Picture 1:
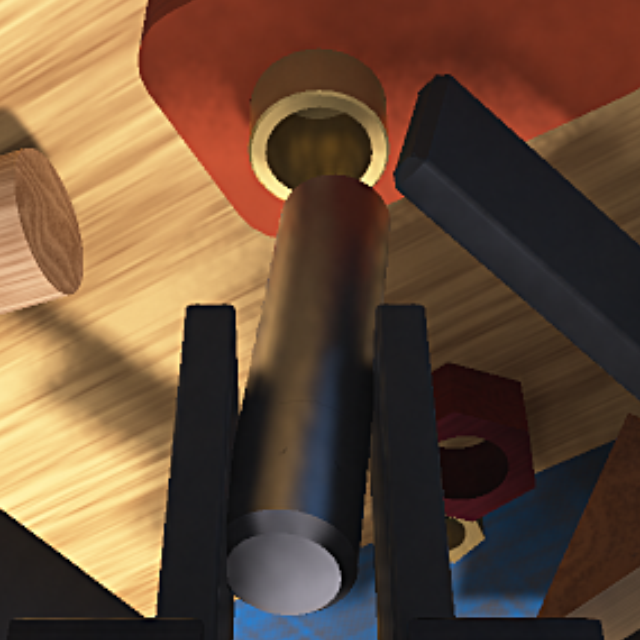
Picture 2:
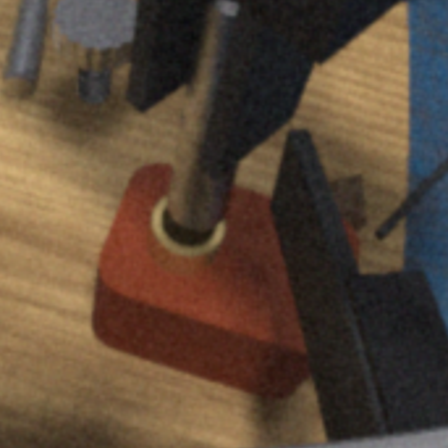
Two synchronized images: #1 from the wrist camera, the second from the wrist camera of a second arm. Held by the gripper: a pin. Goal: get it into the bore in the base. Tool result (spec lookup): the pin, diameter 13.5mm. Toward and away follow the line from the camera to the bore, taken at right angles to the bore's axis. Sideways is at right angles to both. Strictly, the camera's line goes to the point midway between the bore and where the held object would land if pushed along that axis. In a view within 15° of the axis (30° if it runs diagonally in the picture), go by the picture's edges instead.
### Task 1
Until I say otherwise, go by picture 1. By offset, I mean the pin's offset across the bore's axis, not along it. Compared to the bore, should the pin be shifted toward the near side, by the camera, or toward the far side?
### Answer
Toward the near side, 2 mm.
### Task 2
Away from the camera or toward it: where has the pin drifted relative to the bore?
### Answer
Away from it
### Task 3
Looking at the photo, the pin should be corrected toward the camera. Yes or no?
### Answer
Yes
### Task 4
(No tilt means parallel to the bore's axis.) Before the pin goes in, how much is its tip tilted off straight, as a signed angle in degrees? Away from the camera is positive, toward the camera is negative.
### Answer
+4°
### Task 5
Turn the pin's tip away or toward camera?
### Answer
toward
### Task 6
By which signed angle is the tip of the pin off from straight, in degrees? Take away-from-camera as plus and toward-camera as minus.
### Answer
+4°
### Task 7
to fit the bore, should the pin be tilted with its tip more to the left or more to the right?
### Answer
left
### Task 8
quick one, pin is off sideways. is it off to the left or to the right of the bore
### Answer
to the right
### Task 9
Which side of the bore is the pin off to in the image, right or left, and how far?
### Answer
Right, 2 mm
